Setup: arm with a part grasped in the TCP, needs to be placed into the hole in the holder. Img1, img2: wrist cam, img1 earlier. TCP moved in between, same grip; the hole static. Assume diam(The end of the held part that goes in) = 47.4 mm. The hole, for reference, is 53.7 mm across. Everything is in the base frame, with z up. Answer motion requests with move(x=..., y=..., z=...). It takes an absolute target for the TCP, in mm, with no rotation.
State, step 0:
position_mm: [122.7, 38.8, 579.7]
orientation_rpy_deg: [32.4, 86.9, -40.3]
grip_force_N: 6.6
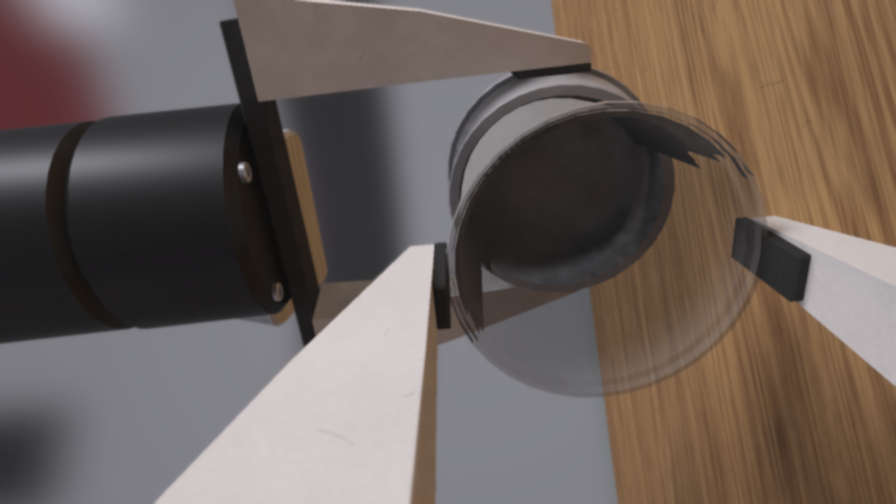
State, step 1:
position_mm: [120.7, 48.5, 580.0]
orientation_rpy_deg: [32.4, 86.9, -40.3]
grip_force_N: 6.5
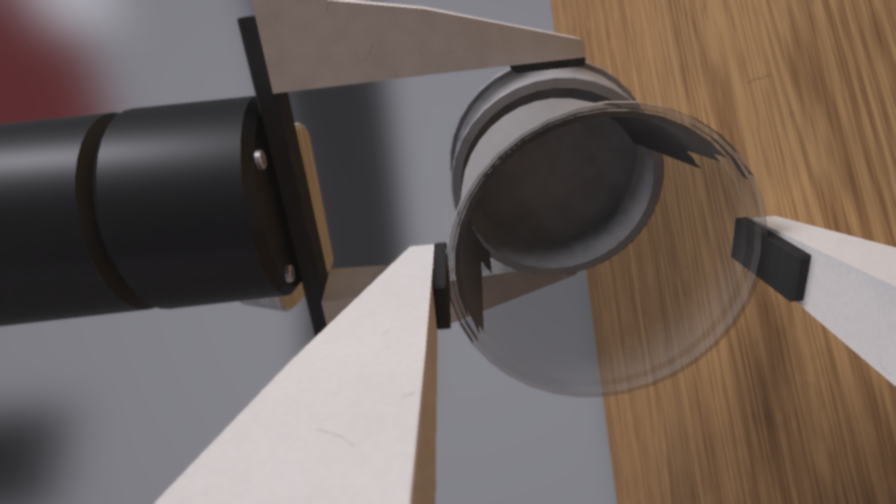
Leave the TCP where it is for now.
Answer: move(x=120.7, y=48.5, z=580.0)

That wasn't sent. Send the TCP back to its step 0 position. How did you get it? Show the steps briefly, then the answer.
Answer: Now at [120.7, 48.5, 580.0]
Move by [2.0, -9.7, -0.3]
x: 120.7 + 2.0 = 122.7
y: 48.5 - 9.7 = 38.8
z: 580.0 - 0.3 = 579.7
So: move(x=122.7, y=38.8, z=579.7)
